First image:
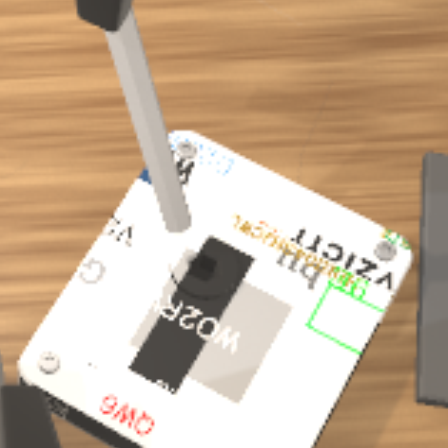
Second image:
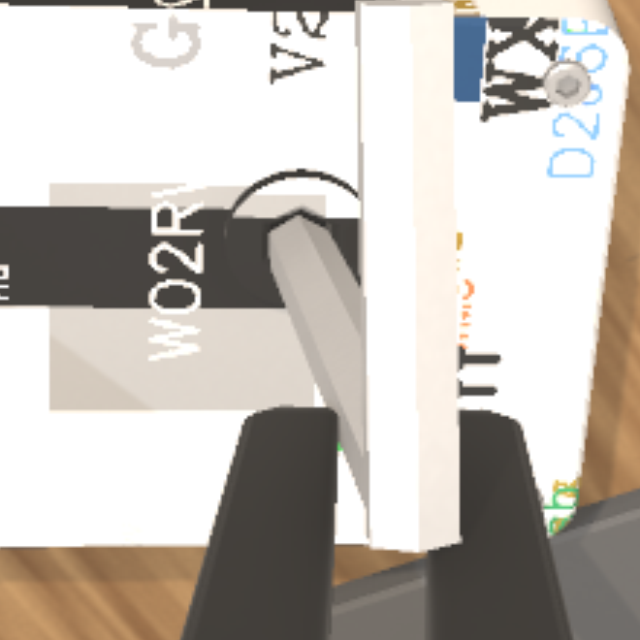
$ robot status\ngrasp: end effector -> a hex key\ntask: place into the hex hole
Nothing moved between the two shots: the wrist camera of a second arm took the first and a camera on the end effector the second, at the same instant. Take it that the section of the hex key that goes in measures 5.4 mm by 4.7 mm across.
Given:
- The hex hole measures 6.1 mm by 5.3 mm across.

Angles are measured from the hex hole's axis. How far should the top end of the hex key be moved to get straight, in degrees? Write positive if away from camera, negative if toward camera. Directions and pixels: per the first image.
-6°
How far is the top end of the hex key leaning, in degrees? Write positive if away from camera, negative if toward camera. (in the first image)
+6°
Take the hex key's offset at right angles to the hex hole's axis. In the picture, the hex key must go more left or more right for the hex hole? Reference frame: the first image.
More right
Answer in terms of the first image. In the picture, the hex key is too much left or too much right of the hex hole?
Too much left
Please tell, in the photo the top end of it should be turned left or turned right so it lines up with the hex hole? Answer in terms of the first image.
right
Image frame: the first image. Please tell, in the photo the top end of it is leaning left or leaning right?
left
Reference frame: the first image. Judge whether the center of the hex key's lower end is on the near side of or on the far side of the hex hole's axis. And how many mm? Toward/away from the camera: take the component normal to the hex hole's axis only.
0 mm
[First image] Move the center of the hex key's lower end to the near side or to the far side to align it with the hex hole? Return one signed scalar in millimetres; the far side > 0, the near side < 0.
0
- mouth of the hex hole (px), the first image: [204, 266]
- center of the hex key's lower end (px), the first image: [178, 224]
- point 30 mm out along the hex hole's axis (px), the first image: [231, 191]
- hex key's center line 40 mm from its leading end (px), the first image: [133, 71]
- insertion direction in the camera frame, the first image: [0.01, 0.42, 0.91]
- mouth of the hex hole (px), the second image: [300, 243]
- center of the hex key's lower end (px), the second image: [298, 247]
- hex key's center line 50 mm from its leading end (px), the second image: [365, 388]
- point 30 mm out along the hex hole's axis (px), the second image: [320, 444]
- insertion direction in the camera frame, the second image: [-0.13, -0.49, 0.87]
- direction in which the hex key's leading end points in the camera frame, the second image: [-0.17, -0.15, 0.98]
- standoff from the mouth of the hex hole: 12 mm
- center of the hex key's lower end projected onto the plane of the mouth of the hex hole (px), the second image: [291, 172]
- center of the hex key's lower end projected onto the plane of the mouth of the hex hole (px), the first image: [170, 254]
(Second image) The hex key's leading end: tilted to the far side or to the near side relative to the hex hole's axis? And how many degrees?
far side, 20°
